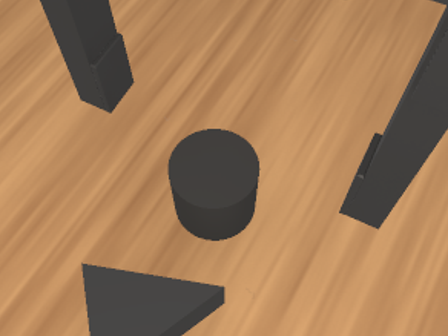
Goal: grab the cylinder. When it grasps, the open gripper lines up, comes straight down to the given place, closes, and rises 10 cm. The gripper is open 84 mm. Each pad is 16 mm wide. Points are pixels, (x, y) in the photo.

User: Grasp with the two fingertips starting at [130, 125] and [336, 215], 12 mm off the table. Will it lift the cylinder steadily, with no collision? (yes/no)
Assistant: yes
